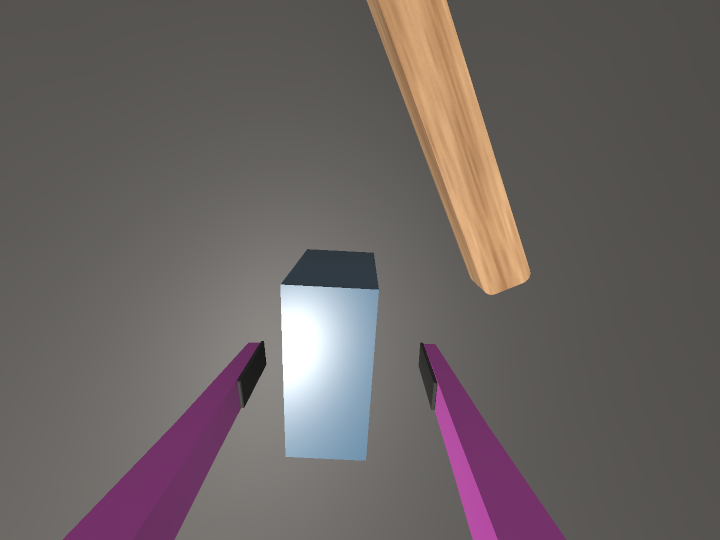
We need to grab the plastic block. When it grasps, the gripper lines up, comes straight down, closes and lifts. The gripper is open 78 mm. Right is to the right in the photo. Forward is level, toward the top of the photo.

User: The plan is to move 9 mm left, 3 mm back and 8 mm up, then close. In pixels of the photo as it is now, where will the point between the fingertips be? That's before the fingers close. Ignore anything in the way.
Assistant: (323, 366)

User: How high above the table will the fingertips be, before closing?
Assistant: 51 mm

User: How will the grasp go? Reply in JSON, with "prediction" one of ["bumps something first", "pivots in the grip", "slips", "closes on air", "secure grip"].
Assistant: {"prediction": "secure grip"}

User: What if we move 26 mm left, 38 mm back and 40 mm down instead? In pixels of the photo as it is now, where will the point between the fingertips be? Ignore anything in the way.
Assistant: (307, 369)
